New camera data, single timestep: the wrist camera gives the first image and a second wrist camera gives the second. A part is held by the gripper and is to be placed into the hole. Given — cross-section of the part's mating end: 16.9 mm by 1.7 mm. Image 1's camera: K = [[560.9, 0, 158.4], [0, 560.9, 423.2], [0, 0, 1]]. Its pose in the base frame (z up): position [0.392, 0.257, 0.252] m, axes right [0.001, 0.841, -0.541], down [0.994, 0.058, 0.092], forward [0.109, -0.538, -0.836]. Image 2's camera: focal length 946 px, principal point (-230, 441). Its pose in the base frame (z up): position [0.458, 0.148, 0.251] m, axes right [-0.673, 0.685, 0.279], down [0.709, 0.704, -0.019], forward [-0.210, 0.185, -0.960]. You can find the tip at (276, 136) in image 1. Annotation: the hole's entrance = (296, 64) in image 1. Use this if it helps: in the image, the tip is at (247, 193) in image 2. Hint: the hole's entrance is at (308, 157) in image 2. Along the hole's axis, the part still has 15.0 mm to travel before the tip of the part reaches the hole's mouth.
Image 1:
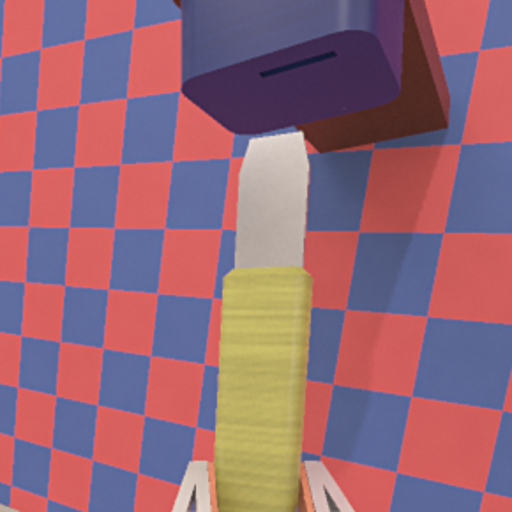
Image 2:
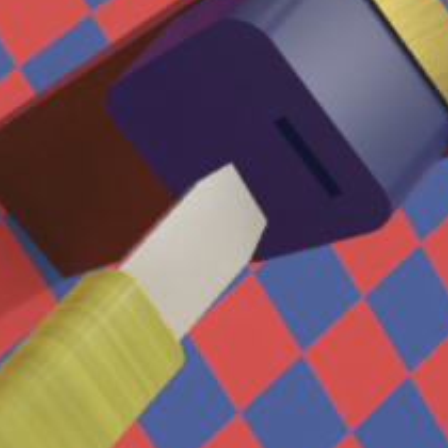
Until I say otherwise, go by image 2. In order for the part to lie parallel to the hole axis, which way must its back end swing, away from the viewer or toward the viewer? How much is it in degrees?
Away, 2 degrees
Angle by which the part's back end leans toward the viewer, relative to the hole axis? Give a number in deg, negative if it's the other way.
2
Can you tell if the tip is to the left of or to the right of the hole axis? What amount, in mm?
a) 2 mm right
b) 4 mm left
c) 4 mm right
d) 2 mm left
b
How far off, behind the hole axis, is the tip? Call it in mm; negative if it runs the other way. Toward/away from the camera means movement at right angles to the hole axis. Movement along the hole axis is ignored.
-2
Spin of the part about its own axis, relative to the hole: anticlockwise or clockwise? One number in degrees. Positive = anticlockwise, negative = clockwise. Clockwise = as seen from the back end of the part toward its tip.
-6
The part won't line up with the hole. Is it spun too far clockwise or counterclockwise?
It's spun 6° too far clockwise.
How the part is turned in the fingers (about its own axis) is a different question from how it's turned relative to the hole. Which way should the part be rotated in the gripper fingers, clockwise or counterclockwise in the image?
Clockwise
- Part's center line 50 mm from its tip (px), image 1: (263, 346)
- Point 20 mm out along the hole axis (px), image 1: (294, 154)
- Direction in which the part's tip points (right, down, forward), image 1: [0.04, -0.99, -0.10]
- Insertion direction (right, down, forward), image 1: [0.00, -0.99, -0.11]
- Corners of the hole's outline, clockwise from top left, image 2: (272, 121), (285, 116), (344, 193), (330, 198)
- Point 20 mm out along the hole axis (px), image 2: (244, 232)
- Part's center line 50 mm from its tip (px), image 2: (71, 388)
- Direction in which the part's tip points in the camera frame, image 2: [0.68, -0.69, 0.25]
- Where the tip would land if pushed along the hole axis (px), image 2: (295, 137)
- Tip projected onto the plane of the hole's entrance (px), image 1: (277, 69)
